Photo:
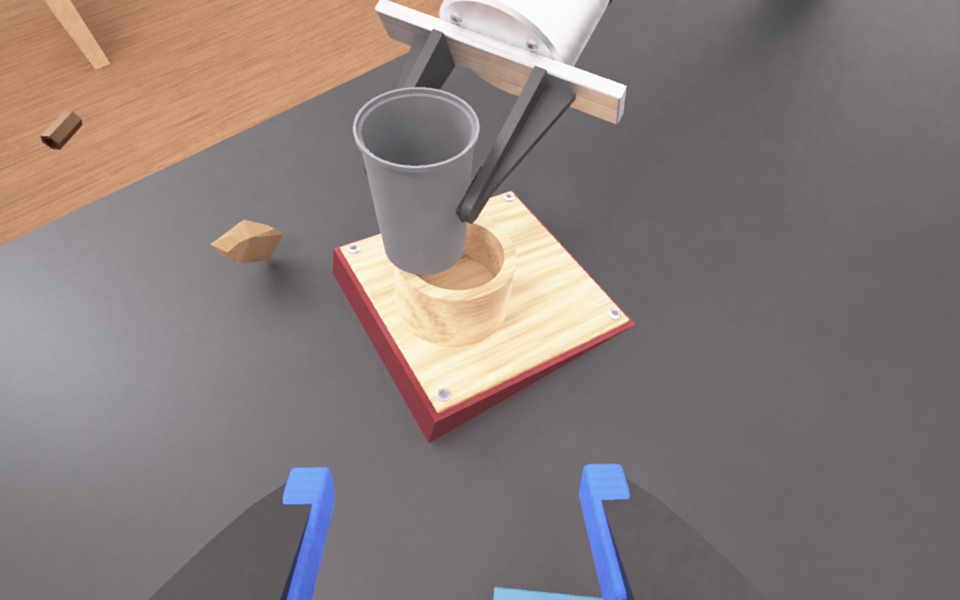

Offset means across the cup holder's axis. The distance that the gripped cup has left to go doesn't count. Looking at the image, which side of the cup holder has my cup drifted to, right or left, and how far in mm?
Left, 14.2 mm
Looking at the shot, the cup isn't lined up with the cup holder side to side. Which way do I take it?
Right
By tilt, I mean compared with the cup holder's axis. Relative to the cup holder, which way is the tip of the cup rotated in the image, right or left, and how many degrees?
Right, 3 degrees
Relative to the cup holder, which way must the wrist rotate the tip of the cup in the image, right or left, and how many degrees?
Left, 3 degrees
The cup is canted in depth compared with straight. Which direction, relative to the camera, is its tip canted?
Away from the camera
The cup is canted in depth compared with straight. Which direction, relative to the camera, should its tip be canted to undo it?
Toward the camera
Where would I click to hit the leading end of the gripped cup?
(424, 242)
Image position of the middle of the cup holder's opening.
(455, 252)
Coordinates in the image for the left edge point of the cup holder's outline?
(405, 250)
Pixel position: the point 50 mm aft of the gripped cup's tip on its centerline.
(418, 155)
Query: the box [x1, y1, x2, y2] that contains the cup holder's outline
[405, 219, 504, 290]
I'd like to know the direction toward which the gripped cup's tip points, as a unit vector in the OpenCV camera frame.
[-0.04, 0.57, 0.82]
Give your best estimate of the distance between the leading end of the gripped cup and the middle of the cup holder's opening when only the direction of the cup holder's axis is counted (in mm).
6.2 mm
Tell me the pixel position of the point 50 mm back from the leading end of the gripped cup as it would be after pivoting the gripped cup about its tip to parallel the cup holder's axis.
(425, 148)
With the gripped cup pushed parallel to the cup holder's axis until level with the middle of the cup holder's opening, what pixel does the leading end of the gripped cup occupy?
(424, 252)
